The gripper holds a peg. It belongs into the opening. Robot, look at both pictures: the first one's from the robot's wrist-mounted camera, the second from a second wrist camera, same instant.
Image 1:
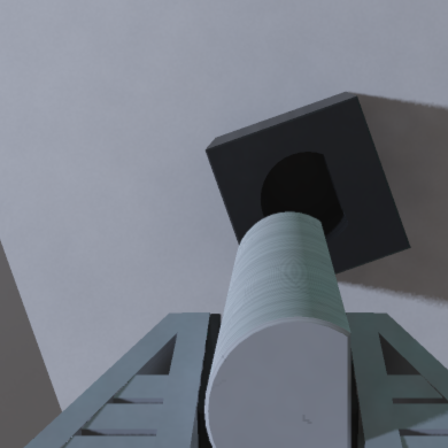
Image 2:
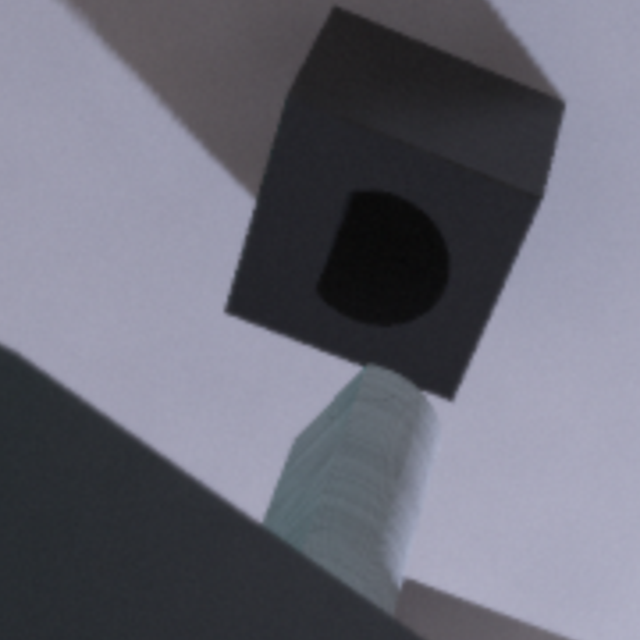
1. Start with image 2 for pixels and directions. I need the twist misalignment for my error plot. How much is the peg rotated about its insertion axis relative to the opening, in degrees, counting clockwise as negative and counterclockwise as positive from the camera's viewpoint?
-19.5°
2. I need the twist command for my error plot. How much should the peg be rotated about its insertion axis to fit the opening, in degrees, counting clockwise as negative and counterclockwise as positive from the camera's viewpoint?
19.5°
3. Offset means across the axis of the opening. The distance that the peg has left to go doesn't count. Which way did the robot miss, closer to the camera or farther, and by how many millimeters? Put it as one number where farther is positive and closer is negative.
-2.1 mm
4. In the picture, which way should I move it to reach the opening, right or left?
left
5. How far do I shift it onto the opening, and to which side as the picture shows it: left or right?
5.0 mm to the left
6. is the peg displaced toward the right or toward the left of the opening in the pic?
toward the right
